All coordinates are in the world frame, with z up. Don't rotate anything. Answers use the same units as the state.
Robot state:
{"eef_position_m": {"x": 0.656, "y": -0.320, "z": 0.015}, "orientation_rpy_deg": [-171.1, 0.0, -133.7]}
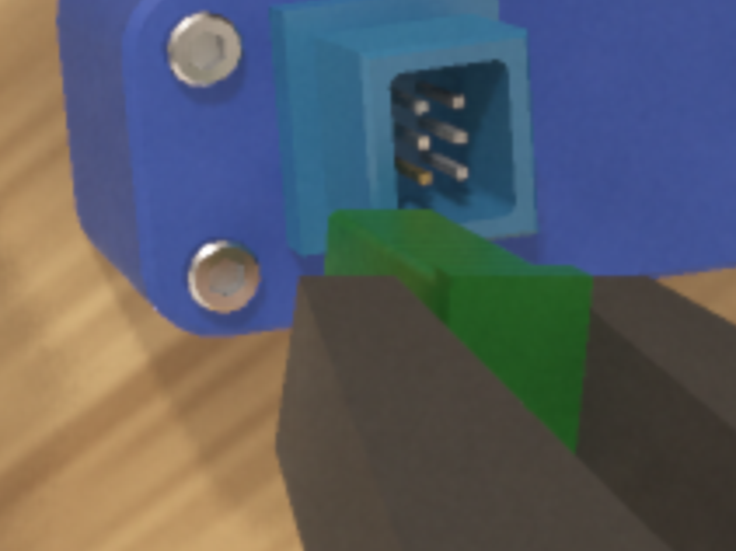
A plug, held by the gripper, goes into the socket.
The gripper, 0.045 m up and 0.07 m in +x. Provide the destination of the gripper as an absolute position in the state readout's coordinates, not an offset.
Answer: {"x": 0.726, "y": -0.320, "z": 0.060}
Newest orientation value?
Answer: [-171.1, 0.0, -133.7]
